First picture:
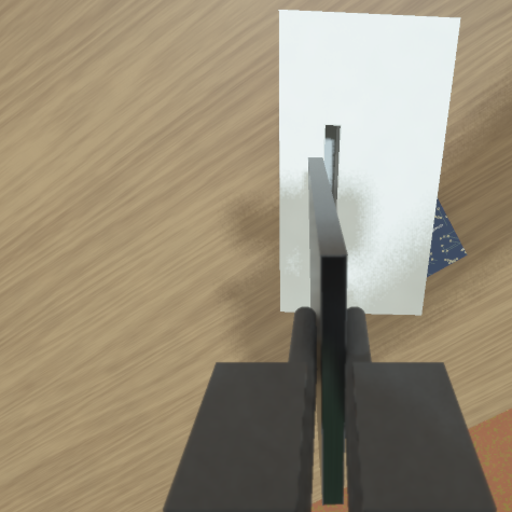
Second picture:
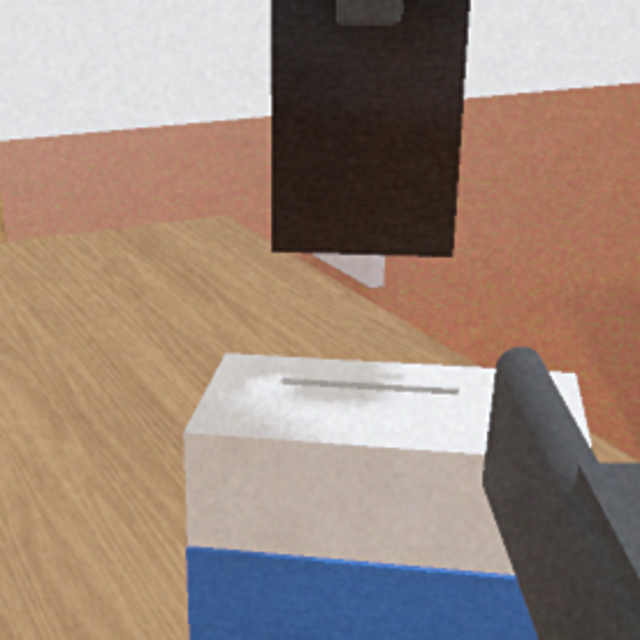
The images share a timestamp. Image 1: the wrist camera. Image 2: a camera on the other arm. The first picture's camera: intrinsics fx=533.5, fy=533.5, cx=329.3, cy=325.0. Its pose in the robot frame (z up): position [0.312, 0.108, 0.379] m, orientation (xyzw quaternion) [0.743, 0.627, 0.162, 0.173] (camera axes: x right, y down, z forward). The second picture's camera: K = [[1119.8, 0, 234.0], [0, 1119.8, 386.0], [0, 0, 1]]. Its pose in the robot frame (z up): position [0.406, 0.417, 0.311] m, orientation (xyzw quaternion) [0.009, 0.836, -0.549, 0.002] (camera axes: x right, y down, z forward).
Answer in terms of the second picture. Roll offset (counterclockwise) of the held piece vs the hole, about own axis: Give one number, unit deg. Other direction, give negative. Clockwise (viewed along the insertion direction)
2
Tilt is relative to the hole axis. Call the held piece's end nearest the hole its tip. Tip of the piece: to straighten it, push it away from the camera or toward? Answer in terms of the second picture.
Toward
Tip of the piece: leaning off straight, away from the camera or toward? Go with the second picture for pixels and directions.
Away
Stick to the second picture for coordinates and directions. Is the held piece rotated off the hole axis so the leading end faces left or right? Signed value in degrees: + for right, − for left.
0
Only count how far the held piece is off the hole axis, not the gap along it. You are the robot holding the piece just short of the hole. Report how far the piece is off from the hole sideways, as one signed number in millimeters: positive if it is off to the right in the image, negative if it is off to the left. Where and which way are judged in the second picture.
-3.4 mm
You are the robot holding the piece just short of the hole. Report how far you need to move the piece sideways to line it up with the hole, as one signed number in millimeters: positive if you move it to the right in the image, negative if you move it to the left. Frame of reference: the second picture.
+3.4 mm
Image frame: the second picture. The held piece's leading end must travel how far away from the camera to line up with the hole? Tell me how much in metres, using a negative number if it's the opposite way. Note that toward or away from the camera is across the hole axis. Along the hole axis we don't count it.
-0.0054
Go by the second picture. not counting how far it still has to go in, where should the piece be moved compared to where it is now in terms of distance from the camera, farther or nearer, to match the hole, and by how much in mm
nearer, 5.4 mm
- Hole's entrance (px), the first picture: [330, 200]
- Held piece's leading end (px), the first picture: [316, 242]
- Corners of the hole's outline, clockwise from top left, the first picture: [325, 125], [340, 125], [334, 266], [320, 266]
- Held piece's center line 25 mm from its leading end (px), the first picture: [319, 271]
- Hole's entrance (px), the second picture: [368, 385]
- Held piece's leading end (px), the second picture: [361, 252]
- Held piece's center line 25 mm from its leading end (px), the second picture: [364, 169]
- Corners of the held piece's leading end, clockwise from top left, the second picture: [273, 247], [452, 253], [453, 258], [271, 252]
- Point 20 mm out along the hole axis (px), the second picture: [370, 323]
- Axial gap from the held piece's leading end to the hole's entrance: 0.0402 m
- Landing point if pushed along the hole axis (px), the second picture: [357, 378]
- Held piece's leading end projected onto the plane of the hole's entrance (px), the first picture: [316, 209]
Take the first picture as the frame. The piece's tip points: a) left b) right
a
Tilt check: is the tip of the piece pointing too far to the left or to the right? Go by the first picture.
left
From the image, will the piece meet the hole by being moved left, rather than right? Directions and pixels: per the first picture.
No
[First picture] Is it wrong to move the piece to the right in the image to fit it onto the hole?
No
